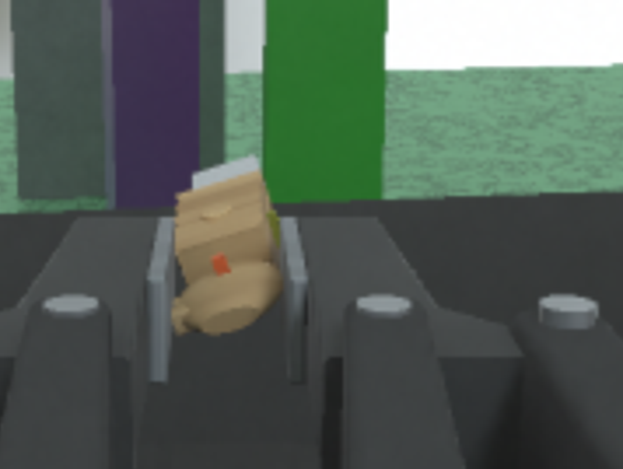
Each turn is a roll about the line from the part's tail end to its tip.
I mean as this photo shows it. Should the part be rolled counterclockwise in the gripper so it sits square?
no
